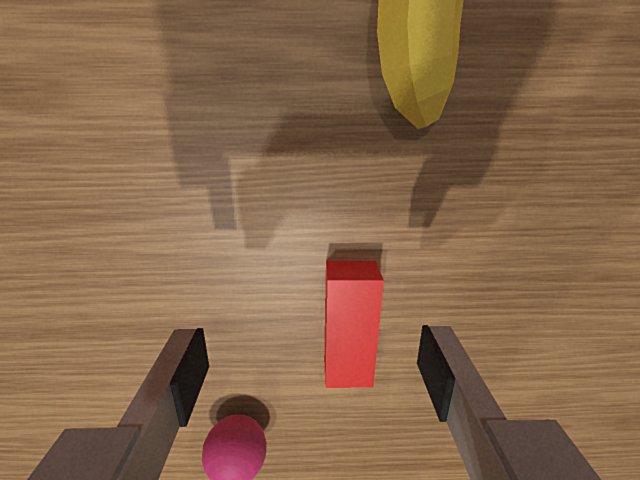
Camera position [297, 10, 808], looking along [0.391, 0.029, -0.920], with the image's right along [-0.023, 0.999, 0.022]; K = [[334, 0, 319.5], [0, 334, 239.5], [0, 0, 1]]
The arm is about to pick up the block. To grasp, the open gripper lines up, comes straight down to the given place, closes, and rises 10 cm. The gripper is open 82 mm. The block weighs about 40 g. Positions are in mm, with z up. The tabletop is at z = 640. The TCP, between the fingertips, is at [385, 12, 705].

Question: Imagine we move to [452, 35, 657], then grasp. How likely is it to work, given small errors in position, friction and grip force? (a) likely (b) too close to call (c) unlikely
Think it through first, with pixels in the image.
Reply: Open fingertips: [282, 381] and [419, 378]
Their height above the table: 17 mm
Way in: clear.
The fingers overlap it by 5 mm from their tips.
Width at the pads: 27 mm
Once gripped, the pads press on it head-on.
Weight: about 40 g
Center of mass: [350, 325], 32 mm horizontally from the middle of where it's gripped
The pads can hold that.
Answer: a

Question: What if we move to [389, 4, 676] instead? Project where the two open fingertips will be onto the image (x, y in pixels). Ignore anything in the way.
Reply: [208, 311] and [383, 309]

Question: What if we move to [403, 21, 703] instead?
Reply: [237, 378] and [435, 375]
